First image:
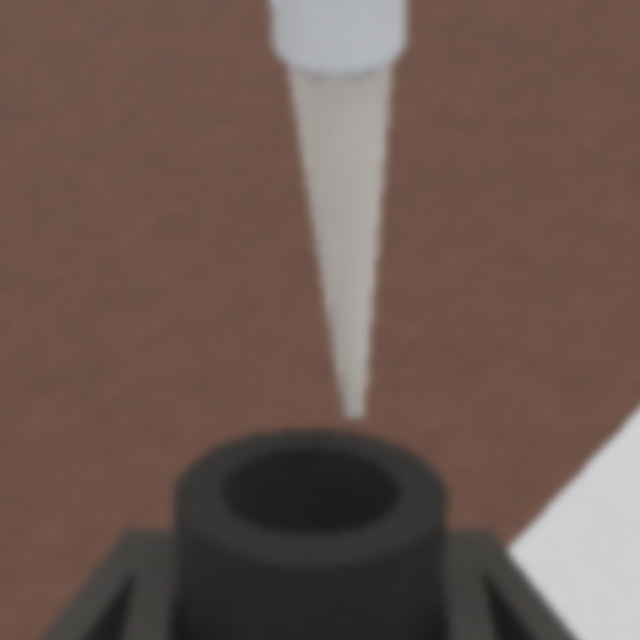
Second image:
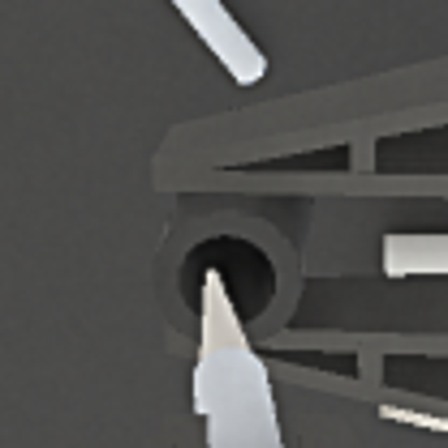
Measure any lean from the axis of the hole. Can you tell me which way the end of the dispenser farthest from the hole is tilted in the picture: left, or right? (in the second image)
Right
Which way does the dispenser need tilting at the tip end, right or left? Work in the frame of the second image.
Right
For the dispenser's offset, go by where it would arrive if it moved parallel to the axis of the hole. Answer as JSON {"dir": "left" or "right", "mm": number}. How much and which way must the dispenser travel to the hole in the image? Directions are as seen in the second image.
{"dir": "right", "mm": 2.2}
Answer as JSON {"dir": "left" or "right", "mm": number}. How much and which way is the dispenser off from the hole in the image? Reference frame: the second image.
{"dir": "left", "mm": 2.2}
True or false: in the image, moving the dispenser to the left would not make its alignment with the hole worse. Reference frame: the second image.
False
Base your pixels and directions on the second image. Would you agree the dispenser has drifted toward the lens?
Yes
